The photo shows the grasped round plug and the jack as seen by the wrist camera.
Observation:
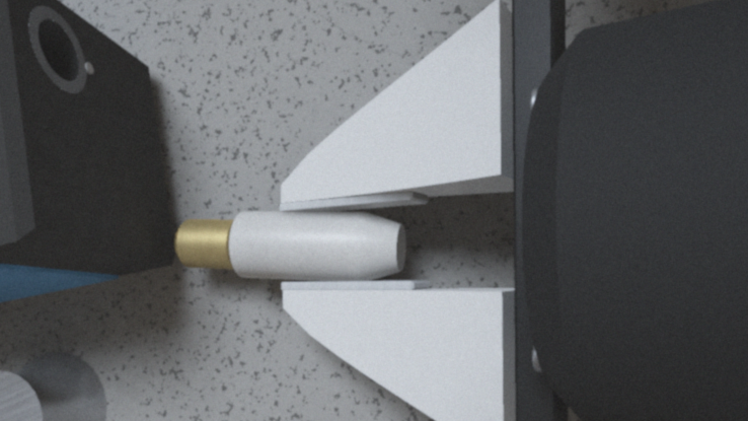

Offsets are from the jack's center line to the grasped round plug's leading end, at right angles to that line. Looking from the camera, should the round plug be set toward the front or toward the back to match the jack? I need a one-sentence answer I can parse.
It should be set toward the front.
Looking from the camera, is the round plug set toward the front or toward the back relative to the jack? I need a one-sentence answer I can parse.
It is set toward the back.
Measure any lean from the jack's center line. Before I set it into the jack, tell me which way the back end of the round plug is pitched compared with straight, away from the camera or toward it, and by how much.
Toward the camera by 9°
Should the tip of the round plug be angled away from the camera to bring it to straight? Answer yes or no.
no
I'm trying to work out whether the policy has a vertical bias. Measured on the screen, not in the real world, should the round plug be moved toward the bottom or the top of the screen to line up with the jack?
Top
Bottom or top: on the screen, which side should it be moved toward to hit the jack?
top
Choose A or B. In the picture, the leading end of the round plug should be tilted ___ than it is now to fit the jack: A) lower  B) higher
A
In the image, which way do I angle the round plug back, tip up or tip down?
Tip down
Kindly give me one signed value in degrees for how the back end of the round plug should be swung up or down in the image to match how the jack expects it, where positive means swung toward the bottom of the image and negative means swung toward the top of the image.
-10°
